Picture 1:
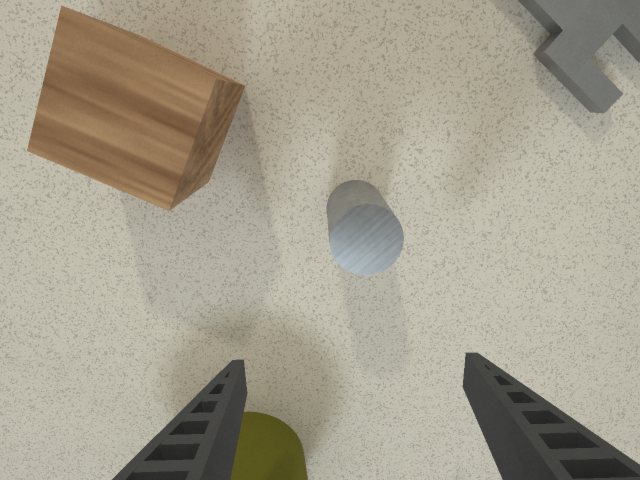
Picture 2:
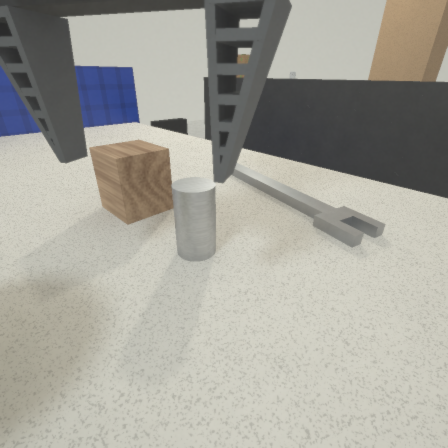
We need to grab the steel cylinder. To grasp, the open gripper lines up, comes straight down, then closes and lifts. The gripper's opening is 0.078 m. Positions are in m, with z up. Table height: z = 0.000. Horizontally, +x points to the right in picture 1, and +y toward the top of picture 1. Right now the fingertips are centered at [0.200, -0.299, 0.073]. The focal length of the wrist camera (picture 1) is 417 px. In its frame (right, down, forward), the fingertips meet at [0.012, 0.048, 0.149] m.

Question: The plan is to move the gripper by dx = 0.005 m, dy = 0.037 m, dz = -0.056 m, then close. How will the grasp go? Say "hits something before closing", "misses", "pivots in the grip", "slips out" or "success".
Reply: success
